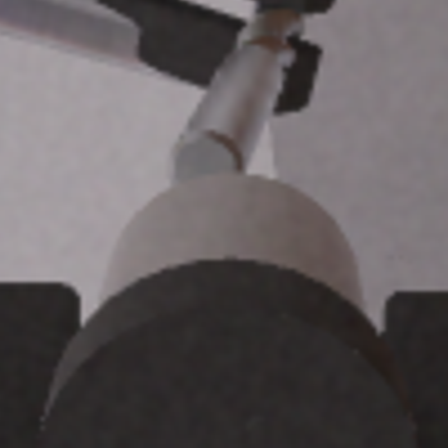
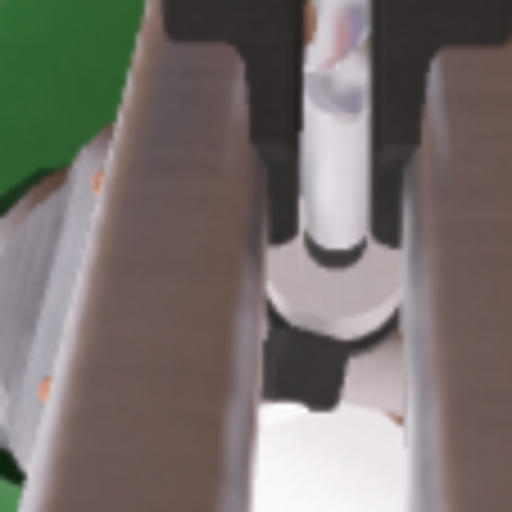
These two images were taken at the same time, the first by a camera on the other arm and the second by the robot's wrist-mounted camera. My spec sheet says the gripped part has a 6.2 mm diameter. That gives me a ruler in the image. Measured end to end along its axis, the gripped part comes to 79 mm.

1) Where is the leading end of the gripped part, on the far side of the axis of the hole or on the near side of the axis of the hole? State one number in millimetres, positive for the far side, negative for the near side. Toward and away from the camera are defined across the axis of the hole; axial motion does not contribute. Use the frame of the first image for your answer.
-1
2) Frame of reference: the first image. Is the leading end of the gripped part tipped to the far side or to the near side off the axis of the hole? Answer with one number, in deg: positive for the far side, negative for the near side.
-1
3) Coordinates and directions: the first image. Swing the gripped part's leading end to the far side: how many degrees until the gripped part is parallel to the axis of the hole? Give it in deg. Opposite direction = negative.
1
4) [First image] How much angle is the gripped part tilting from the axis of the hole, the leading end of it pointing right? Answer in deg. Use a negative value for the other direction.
-6
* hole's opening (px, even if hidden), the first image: (231, 296)
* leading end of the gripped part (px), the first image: (204, 169)
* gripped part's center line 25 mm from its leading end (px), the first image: (240, 99)
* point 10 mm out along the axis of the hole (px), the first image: (233, 246)
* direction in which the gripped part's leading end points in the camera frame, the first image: [-0.19, 0.36, -0.92]
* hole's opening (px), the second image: (335, 237)
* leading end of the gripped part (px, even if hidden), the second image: (337, 218)
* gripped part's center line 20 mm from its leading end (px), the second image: (337, 149)
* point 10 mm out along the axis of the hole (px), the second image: (335, 221)
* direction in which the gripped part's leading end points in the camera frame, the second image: [0.03, 0.44, 0.90]
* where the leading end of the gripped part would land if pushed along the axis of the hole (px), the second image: (337, 261)
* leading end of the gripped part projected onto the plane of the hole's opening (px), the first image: (194, 285)
